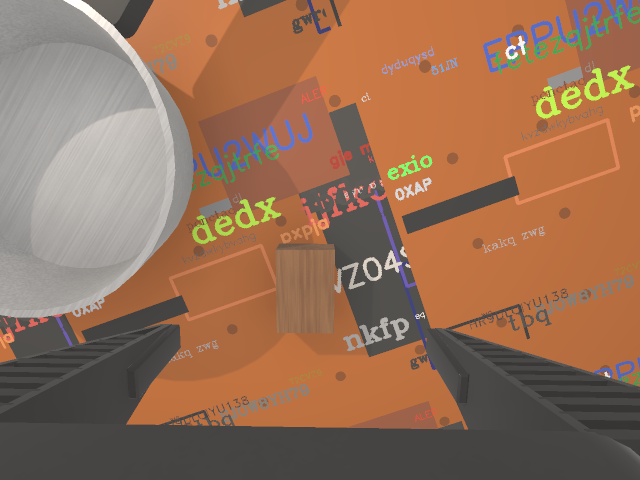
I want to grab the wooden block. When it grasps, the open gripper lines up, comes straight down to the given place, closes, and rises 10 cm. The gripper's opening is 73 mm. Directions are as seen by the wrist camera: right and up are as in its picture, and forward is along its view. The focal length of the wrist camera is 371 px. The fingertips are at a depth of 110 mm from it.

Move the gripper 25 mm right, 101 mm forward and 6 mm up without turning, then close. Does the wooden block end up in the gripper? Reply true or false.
false

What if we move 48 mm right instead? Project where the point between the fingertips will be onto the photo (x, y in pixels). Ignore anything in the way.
(465, 337)

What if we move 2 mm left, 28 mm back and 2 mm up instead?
(287, 361)
